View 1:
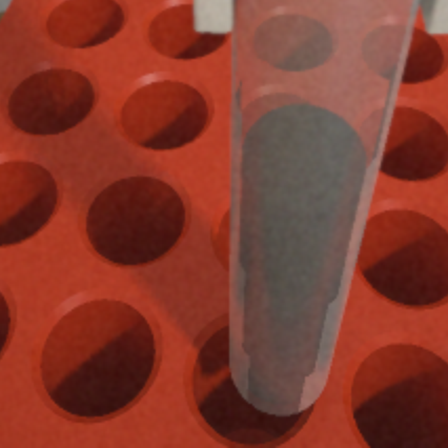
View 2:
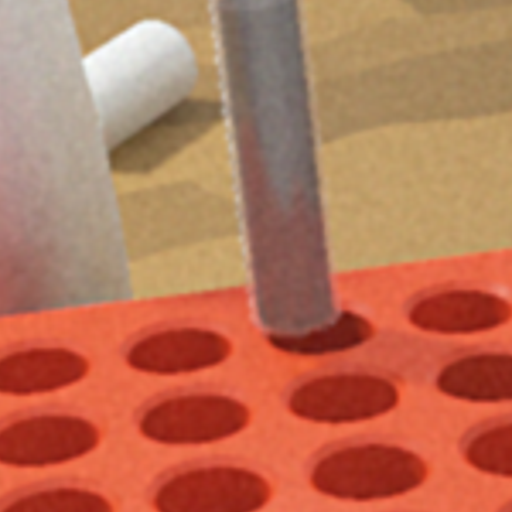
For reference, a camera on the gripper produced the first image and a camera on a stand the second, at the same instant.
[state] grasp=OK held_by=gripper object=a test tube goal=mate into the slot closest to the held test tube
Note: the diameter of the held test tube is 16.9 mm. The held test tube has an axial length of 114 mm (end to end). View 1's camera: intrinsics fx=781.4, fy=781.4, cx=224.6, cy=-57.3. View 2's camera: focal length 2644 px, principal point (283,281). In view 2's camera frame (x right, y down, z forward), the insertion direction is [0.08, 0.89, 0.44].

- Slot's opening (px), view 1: (250,375)
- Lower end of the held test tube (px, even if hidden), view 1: (278,361)
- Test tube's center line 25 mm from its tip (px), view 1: (286,298)
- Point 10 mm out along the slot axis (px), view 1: (251,348)
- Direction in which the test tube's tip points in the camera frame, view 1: [0.00, 0.74, 0.68]
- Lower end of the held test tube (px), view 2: (296,320)
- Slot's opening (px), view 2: (320,326)
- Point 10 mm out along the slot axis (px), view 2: (316,278)
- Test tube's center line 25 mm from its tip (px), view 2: (281,196)
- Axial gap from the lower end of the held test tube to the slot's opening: 2.8 mm
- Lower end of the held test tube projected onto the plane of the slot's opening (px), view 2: (298,333)
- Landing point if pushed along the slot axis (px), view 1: (278,369)
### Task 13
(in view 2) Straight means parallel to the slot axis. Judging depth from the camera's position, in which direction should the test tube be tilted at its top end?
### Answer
Toward the camera's position
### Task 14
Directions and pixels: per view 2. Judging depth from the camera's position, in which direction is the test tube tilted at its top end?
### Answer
Away from the camera's position
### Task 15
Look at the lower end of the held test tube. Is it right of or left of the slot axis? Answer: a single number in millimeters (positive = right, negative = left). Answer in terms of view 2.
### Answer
-4.3
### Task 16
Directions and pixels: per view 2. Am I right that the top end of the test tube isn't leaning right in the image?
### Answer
Yes
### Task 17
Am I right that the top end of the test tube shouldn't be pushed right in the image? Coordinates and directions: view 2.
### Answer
No
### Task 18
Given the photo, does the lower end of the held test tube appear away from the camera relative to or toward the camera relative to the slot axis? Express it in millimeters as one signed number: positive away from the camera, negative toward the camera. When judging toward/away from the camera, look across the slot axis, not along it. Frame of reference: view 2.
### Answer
-2.2
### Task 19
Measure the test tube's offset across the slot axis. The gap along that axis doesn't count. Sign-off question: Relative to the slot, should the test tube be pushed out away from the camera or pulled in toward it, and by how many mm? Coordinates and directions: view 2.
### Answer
Out away from the camera, 2.2 mm
